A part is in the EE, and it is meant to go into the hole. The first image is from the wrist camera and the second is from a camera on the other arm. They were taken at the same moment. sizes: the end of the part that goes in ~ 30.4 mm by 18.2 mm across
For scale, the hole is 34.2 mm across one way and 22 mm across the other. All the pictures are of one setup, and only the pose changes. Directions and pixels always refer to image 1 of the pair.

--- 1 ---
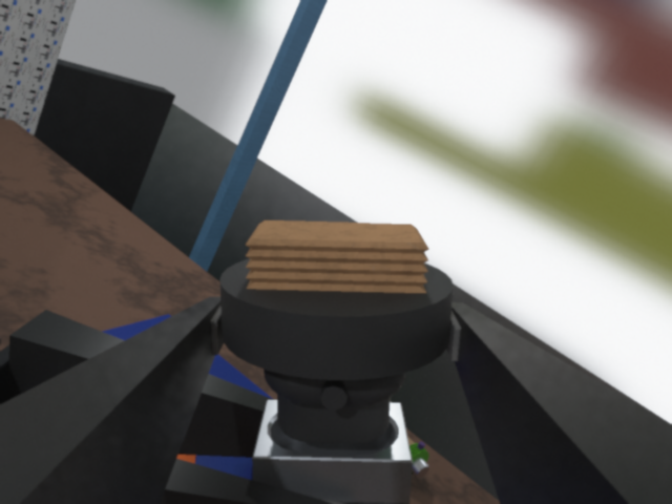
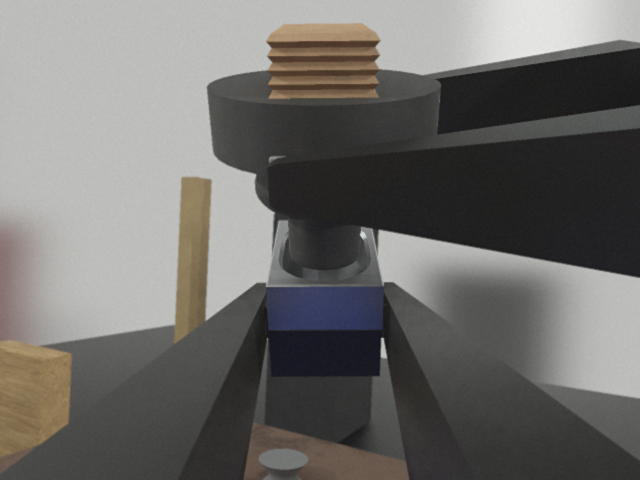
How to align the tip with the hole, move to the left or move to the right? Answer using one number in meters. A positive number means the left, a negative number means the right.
0.000
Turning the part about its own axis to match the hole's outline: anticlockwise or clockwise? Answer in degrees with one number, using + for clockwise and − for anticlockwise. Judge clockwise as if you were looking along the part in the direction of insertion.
0.0
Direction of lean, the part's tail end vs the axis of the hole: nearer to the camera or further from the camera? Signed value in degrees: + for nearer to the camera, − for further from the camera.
0.0
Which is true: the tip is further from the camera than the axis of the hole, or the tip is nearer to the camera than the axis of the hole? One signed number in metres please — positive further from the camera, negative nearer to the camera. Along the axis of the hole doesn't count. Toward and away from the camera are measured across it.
0.000
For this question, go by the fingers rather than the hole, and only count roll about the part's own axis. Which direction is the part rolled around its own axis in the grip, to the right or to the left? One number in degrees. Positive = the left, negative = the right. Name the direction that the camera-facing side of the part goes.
0.0

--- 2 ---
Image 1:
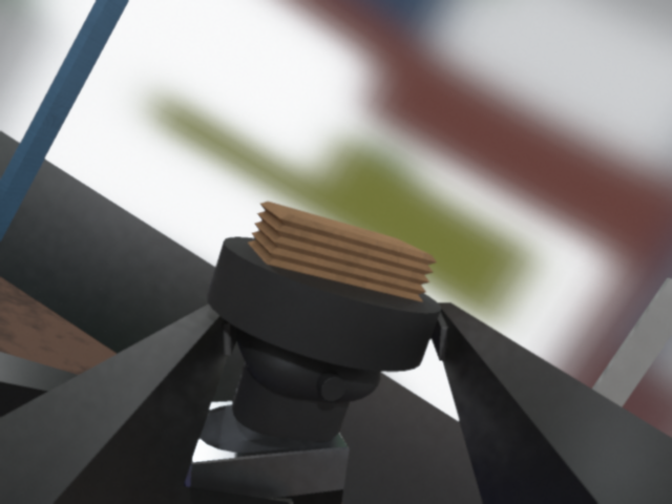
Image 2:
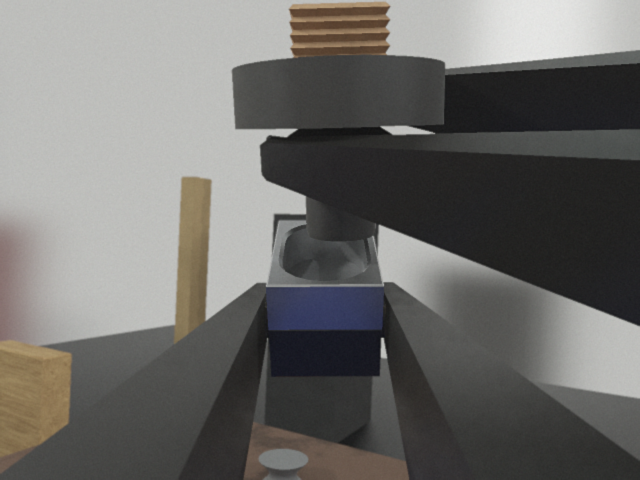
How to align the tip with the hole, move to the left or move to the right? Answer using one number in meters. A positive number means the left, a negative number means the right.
0.006
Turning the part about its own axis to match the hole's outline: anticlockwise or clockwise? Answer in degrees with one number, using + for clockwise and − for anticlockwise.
0.3
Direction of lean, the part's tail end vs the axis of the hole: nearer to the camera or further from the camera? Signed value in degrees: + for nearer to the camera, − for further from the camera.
-4.4
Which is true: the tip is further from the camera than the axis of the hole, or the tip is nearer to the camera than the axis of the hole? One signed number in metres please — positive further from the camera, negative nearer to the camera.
-0.003
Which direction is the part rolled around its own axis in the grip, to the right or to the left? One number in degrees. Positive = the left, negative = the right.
-21.2

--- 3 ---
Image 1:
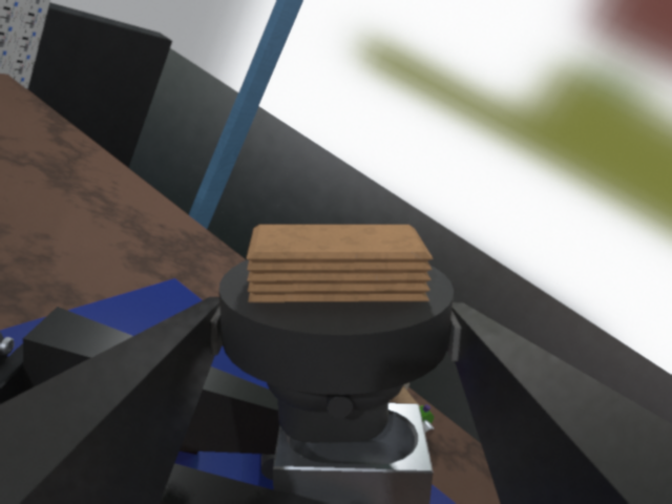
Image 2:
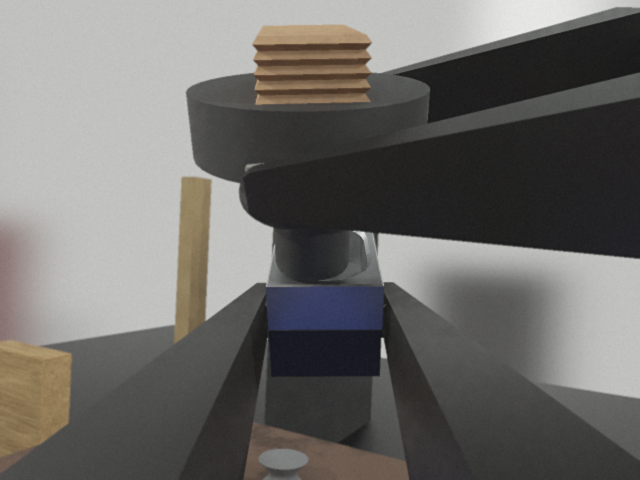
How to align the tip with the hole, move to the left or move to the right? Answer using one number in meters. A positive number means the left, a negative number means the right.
-0.005
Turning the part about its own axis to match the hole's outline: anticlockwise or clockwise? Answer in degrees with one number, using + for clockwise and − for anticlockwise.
4.2
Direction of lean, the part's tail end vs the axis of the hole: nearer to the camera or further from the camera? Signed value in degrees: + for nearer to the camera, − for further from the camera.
0.0
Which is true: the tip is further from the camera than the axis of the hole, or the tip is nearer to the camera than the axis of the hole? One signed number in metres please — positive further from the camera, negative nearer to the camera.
0.003
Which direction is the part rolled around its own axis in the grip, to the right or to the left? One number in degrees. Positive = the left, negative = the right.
-4.2
